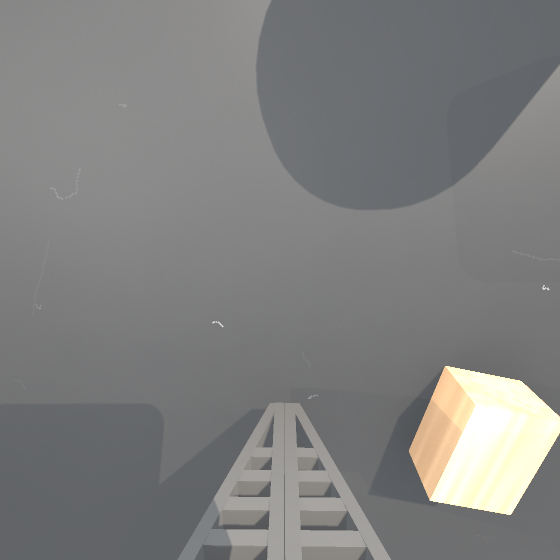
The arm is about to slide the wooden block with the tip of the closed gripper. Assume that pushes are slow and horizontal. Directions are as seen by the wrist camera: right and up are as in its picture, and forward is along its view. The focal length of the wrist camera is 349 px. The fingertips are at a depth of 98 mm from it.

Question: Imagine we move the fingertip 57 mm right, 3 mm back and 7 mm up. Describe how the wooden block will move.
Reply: It slides, and turns clockwise by about 45° (seen from above).

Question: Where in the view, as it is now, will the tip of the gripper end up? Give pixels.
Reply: (497, 395)

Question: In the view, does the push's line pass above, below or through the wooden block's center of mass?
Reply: Above it

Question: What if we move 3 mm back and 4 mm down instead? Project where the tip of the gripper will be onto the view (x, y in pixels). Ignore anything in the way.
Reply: (284, 438)
